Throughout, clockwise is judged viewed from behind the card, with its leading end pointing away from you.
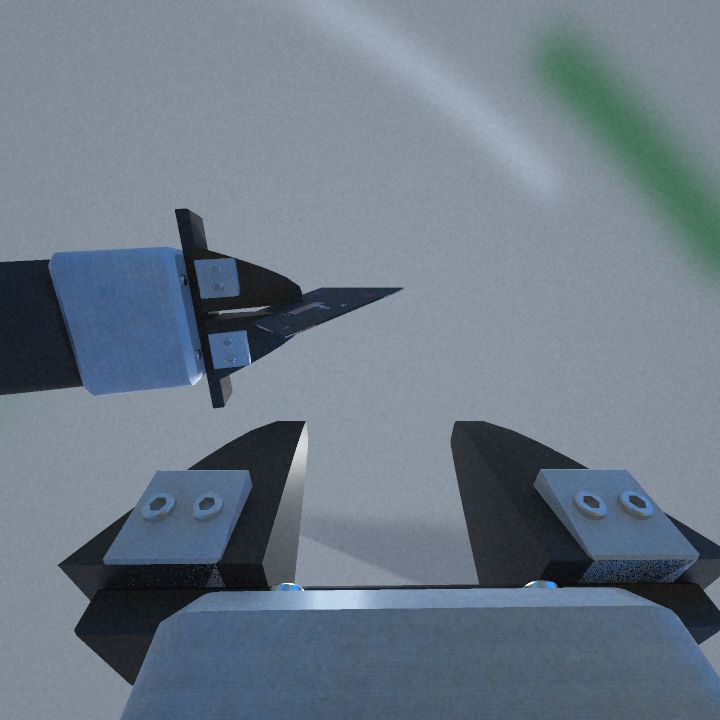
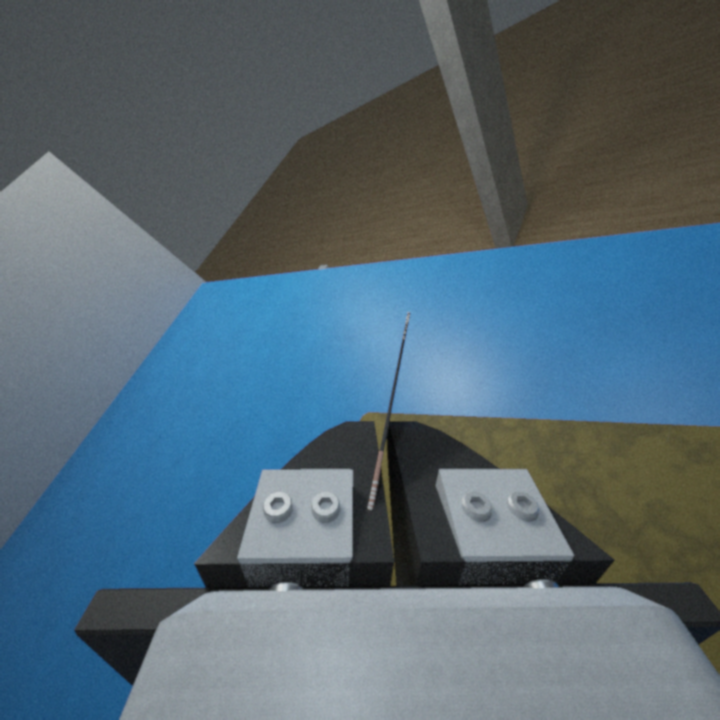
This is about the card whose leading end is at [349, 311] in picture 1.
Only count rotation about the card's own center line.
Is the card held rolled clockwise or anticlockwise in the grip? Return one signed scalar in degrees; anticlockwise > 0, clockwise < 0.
-14
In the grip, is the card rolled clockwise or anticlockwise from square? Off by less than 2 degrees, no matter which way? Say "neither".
Clockwise
